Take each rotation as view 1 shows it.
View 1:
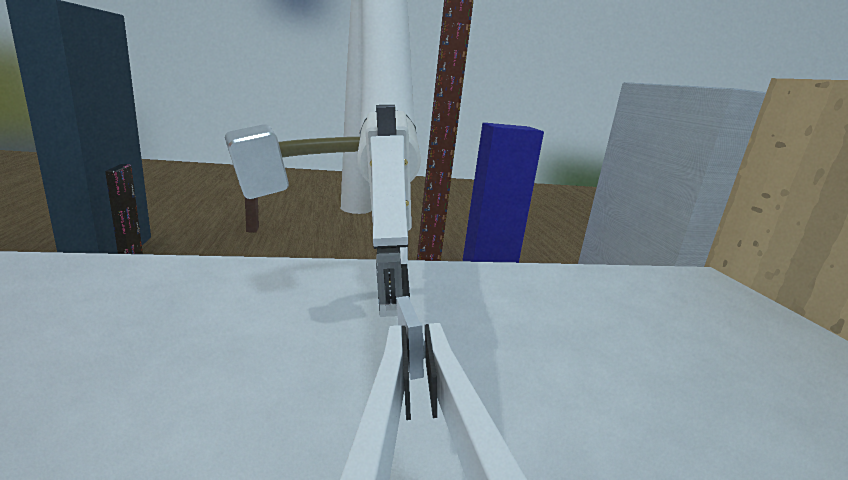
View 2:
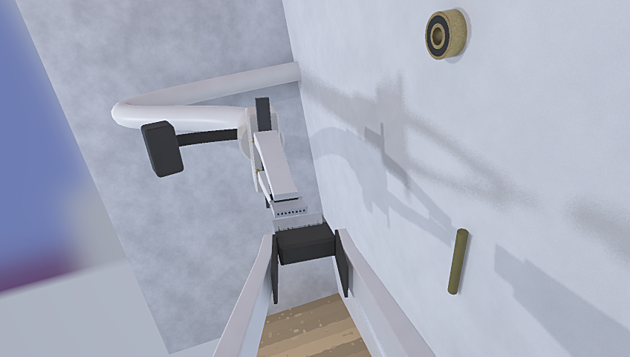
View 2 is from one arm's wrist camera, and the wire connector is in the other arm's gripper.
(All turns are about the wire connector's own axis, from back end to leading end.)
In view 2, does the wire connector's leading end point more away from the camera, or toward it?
toward
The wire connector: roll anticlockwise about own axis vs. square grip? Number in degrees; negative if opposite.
0
